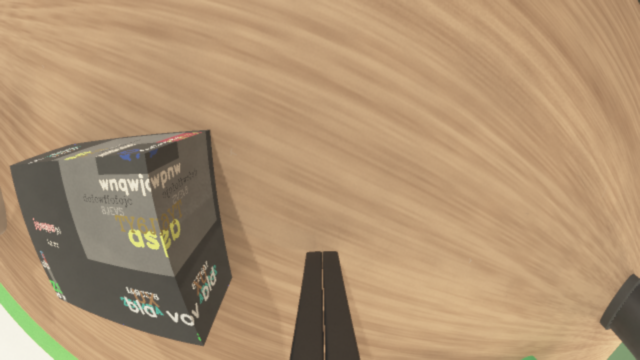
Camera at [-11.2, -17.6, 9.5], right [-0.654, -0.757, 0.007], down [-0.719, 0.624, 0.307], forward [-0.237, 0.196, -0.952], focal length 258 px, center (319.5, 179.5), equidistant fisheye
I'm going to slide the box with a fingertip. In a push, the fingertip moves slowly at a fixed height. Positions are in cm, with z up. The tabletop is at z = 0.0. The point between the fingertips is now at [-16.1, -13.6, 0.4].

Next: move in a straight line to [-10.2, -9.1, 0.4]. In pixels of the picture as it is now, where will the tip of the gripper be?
[161, 219]

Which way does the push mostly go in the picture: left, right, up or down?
left

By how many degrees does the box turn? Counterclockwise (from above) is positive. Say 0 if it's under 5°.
0
